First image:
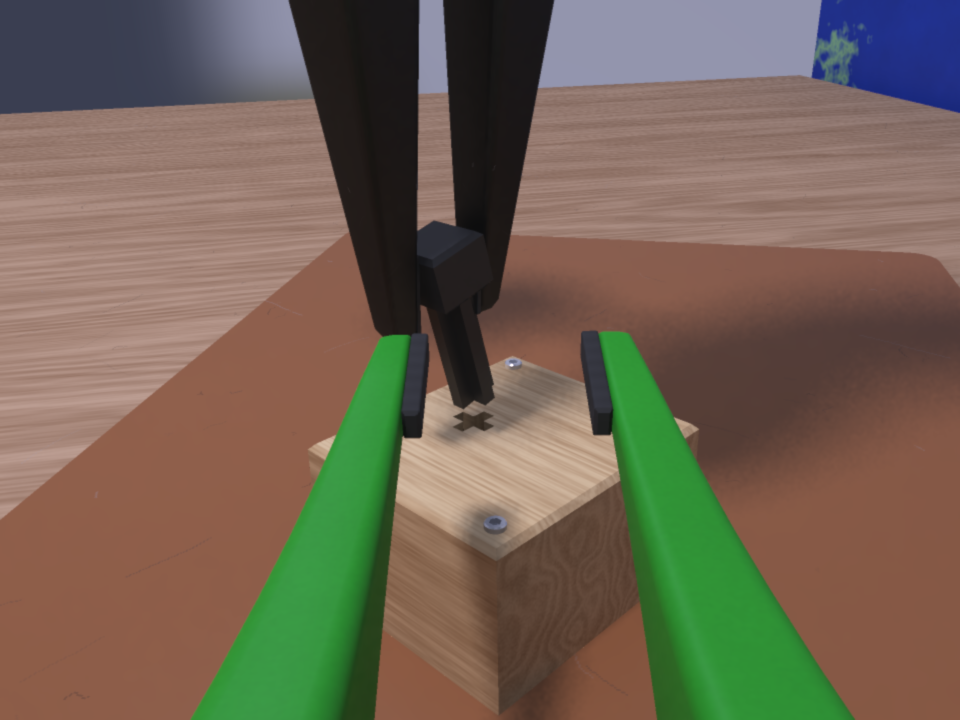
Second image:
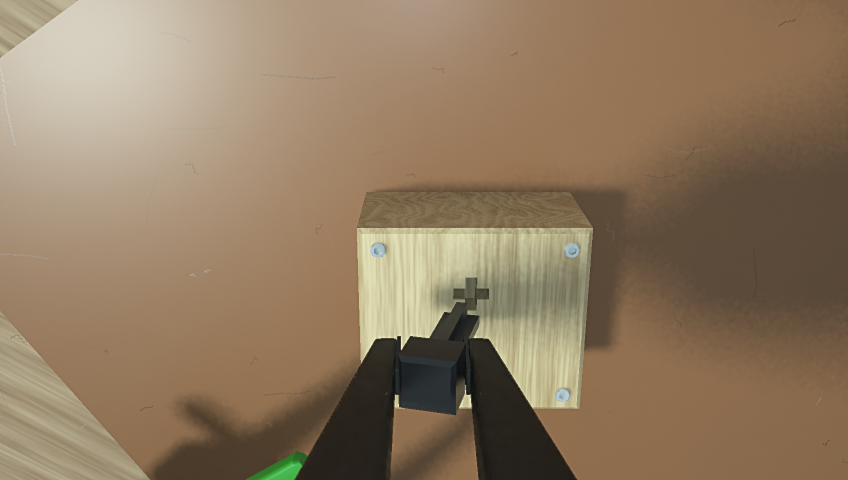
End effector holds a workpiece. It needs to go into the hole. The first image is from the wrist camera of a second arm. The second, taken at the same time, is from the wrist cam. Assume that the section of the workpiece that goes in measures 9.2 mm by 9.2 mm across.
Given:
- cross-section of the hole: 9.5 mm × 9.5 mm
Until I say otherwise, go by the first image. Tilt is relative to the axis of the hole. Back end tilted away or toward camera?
toward
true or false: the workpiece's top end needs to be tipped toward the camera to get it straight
false
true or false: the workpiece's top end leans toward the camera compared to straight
true
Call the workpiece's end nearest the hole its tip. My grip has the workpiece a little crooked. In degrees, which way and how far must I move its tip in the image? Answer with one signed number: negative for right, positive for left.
11°
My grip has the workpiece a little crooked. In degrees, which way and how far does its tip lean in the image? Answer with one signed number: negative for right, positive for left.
-11°
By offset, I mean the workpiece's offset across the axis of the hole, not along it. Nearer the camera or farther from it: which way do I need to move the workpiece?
Farther from it.
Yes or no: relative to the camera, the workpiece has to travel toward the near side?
No
